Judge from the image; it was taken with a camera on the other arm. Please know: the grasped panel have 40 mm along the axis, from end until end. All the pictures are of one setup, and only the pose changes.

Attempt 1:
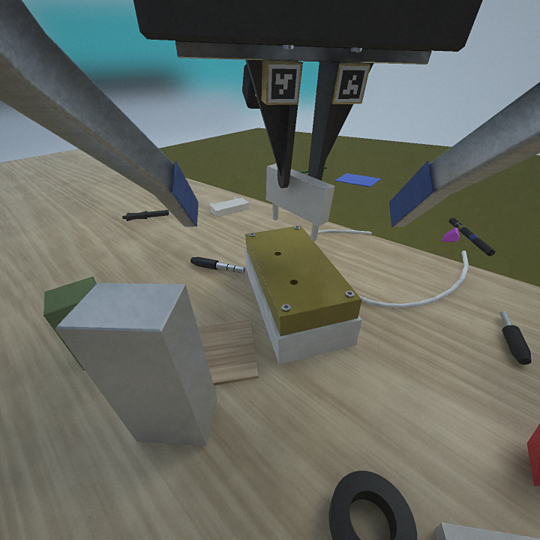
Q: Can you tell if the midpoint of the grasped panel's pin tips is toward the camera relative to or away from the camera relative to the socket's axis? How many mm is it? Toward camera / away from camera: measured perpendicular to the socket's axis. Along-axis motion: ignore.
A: away, 21.3 mm

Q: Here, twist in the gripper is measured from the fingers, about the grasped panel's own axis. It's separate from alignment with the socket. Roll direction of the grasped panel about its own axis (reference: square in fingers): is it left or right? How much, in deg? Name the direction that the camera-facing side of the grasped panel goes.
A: right, 29 deg

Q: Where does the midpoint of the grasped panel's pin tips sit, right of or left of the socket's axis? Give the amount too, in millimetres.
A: right, 5.7 mm
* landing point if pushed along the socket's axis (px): [292, 251]
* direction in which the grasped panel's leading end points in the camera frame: [-0.03, 0.75, 0.66]

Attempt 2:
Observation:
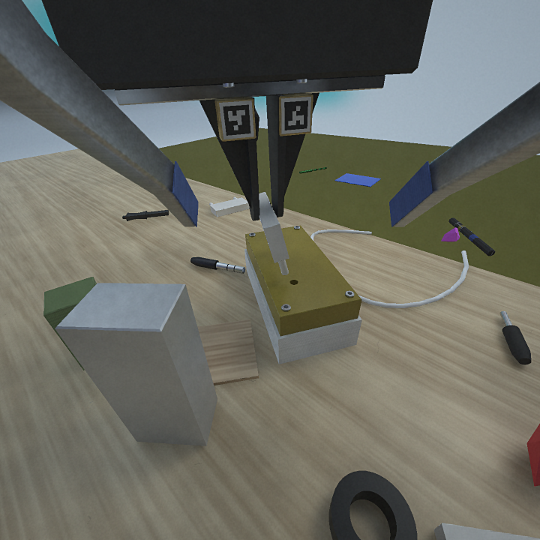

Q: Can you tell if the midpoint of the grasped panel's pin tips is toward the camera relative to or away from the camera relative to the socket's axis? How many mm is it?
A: away, 1.4 mm

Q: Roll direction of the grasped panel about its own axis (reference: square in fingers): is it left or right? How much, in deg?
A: left, 5 deg

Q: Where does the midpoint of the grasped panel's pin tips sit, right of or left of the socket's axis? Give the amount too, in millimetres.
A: left, 4.0 mm
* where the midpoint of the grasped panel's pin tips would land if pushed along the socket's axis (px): [279, 265]
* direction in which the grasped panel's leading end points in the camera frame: [0.26, 0.75, 0.61]

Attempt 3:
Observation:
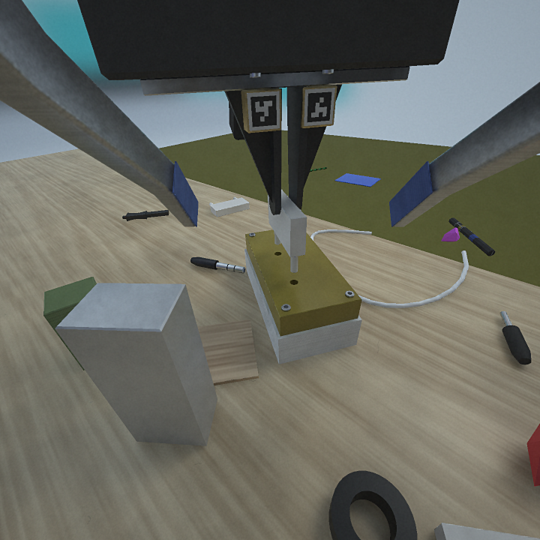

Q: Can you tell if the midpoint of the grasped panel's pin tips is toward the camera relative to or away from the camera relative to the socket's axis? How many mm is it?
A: 0.0 mm

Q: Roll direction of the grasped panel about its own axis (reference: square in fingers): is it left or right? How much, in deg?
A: 0 deg

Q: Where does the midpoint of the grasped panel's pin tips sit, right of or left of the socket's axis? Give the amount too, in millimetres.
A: 0.0 mm
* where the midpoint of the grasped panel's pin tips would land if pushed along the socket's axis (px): [285, 266]
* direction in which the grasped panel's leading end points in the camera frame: [0.04, 0.81, 0.59]

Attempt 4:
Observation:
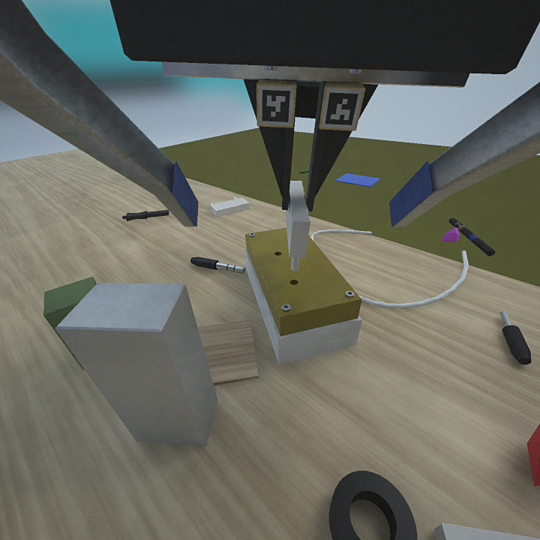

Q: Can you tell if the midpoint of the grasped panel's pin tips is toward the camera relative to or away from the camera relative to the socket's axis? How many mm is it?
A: away, 1.4 mm

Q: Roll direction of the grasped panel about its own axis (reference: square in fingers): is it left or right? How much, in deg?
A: right, 5 deg

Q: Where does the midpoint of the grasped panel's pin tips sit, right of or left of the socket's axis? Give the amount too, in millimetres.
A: right, 4.9 mm
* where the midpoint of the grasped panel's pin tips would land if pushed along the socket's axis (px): [292, 265]
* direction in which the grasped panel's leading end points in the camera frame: [-0.02, 0.73, 0.68]

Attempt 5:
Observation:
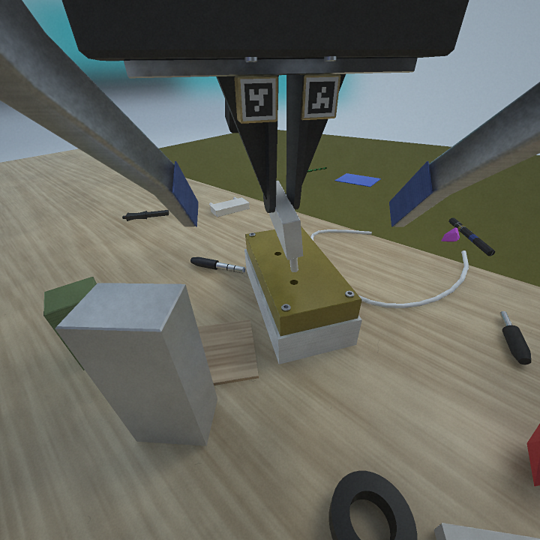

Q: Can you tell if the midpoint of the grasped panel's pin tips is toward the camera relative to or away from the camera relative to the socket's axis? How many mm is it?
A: toward, 3.4 mm

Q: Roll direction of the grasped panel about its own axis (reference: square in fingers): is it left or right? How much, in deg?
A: left, 3 deg

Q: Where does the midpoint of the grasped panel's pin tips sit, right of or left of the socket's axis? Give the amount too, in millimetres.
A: right, 1.3 mm
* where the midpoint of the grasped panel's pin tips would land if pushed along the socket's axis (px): [287, 269]
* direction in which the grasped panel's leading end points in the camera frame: [0.15, 0.71, 0.69]

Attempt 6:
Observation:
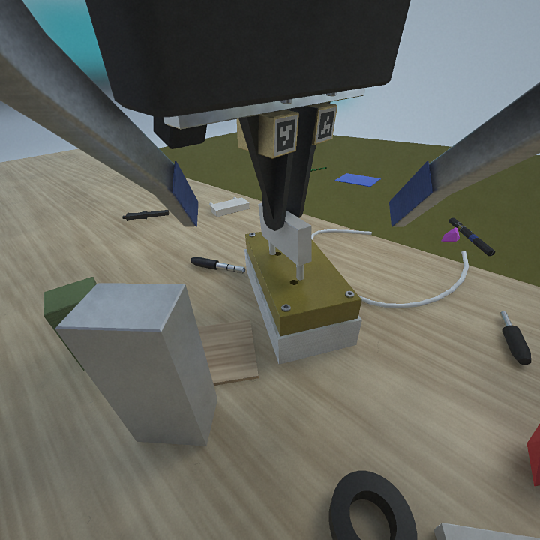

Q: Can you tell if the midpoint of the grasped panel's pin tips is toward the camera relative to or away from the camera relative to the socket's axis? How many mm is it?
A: toward, 0.2 mm

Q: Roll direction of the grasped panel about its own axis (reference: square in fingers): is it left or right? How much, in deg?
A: left, 18 deg

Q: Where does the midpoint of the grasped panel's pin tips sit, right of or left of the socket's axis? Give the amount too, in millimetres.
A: right, 0.2 mm
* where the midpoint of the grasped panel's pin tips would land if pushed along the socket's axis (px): [285, 267]
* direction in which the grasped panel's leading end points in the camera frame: [0.09, 0.81, 0.58]

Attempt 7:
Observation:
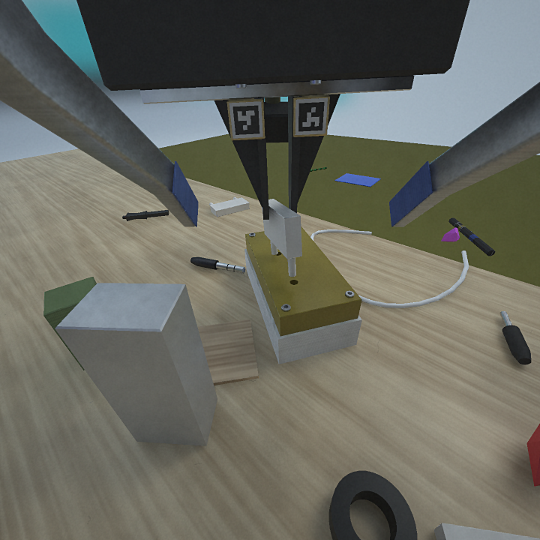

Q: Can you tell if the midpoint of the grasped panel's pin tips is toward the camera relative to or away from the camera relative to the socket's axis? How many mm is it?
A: toward, 4.7 mm

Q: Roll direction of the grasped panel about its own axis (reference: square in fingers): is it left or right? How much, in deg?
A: right, 15 deg

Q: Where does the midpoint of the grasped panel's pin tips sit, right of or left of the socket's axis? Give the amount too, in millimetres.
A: left, 1.8 mm
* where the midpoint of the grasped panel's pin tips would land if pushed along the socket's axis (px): [282, 270]
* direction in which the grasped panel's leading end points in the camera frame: [0.09, 0.88, 0.46]
